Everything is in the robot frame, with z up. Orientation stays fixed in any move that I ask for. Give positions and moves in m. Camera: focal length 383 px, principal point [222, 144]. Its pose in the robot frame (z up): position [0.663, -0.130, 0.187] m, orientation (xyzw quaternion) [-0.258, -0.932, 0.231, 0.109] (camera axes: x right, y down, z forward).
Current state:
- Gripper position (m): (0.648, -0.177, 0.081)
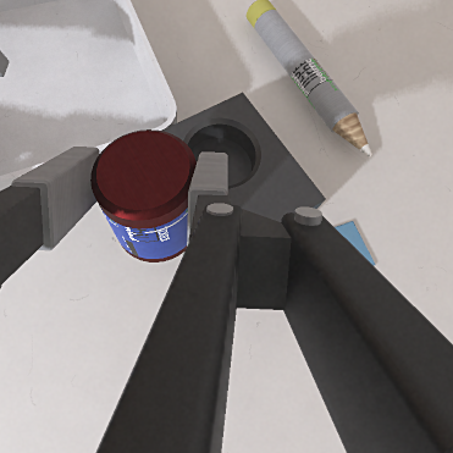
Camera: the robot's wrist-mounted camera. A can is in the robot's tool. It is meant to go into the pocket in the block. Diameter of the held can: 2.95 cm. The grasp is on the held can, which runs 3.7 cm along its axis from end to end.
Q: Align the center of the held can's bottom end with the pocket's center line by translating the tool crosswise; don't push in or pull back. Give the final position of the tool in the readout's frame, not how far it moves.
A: (0.609, -0.195, 0.081)
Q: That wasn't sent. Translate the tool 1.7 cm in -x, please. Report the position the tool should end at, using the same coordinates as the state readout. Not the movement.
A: (0.631, -0.177, 0.081)
